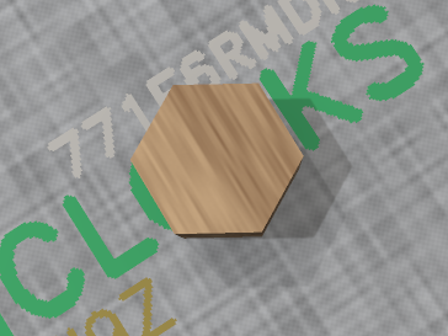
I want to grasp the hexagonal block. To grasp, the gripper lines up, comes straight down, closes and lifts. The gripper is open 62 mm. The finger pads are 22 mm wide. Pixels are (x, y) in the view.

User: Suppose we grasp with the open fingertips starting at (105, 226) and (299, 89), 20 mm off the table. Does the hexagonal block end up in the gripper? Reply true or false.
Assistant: true
